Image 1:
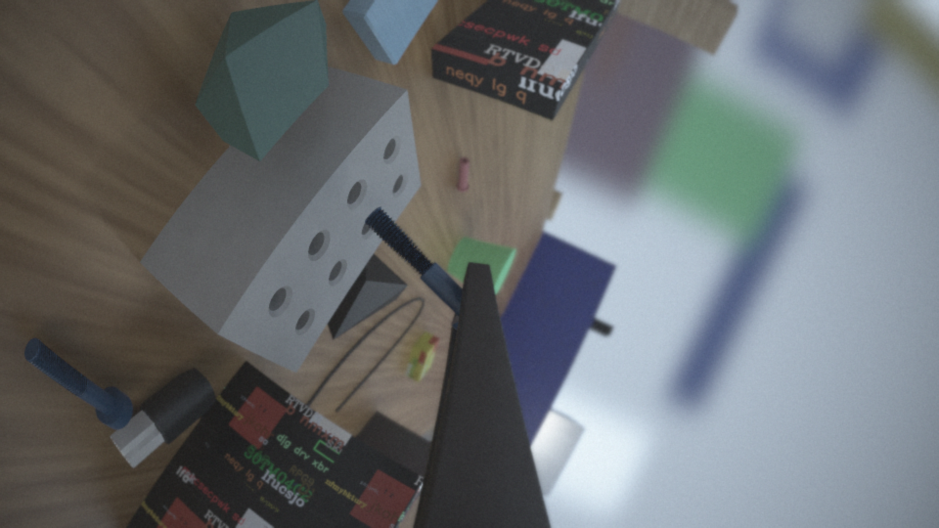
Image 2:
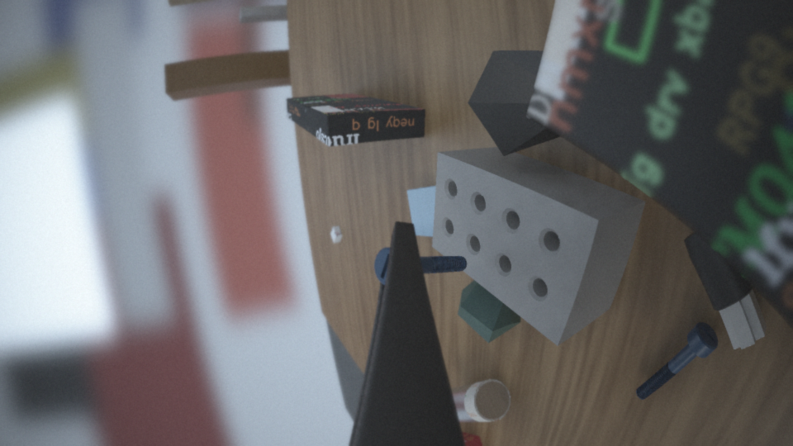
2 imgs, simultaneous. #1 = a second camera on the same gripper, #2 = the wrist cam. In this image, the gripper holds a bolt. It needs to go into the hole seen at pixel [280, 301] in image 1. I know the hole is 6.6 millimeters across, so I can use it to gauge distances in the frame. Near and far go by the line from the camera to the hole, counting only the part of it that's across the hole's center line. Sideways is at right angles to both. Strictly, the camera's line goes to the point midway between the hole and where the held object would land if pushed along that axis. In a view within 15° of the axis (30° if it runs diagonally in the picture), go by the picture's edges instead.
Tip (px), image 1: (372, 214)
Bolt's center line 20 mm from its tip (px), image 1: (428, 270)
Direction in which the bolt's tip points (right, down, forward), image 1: [-0.70, -0.71, -0.07]
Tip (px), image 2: (460, 263)
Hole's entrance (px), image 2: (537, 288)
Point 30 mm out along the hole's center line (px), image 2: (468, 320)
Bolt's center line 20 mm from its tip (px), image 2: (427, 265)
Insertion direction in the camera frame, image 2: [0.88, -0.19, 0.43]
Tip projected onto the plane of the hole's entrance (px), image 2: (479, 257)
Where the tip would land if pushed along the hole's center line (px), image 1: (343, 200)
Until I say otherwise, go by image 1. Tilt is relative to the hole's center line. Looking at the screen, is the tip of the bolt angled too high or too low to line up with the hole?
Too high
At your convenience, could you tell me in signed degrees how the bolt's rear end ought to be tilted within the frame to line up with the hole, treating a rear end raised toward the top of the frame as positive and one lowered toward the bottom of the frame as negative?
+17°
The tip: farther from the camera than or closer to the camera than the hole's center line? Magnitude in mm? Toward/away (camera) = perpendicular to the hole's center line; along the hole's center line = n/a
3.5 mm farther
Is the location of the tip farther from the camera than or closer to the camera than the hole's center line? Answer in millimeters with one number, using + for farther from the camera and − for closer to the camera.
3.5
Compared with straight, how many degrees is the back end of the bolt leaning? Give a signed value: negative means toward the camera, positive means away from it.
+18°
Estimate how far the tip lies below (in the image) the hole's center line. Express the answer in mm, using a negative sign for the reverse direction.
-30.4
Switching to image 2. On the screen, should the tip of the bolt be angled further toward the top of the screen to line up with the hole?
Yes
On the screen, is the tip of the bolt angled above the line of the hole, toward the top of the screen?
No
